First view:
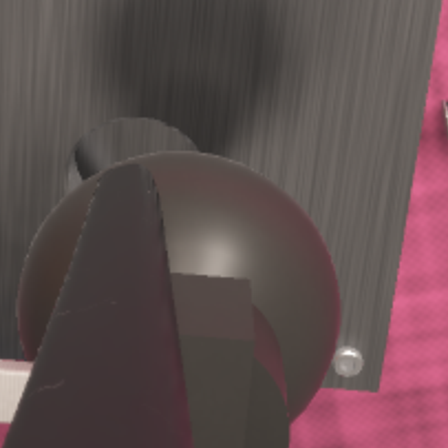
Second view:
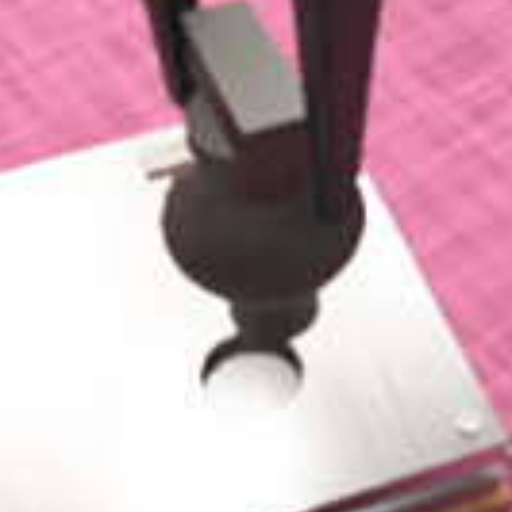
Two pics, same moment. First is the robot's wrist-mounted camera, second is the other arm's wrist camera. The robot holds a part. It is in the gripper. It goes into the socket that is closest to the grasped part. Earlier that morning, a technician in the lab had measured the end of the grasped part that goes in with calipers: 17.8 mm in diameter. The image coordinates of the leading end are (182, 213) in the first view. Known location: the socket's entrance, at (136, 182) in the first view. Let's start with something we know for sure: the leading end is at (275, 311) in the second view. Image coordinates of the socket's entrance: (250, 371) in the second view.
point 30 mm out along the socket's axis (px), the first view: (118, 312)
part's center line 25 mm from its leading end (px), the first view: (178, 312)
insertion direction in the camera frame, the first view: [0.03, -0.32, 0.95]
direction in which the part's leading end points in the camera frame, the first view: [0.02, -0.22, 0.98]
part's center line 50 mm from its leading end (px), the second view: (249, 96)
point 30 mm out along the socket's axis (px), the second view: (239, 273)
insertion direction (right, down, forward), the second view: [0.04, 0.55, 0.83]
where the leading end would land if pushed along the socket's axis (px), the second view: (278, 348)
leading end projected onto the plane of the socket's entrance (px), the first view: (185, 167)
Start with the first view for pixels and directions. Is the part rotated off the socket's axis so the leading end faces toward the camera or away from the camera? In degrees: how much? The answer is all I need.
away, 6°
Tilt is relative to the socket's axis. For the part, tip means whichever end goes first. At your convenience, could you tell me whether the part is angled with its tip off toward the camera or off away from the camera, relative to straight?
Away
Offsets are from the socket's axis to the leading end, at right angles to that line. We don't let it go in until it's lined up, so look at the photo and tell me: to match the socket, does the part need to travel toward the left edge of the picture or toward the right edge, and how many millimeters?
Toward the left edge, 7 mm
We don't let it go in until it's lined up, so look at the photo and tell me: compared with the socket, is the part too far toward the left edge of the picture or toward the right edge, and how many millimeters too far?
Toward the right edge, 7 mm
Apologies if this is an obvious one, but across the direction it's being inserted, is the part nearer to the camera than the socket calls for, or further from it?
nearer
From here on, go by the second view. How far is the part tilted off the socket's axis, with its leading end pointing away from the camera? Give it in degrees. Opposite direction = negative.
-6
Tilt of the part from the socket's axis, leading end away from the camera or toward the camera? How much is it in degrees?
toward, 6°
